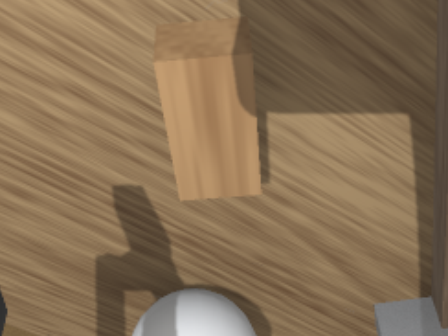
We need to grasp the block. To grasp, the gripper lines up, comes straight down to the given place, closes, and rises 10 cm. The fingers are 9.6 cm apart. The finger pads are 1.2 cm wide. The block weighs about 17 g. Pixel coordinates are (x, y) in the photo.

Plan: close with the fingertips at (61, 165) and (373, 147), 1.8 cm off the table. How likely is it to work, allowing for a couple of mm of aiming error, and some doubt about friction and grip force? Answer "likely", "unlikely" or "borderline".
borderline
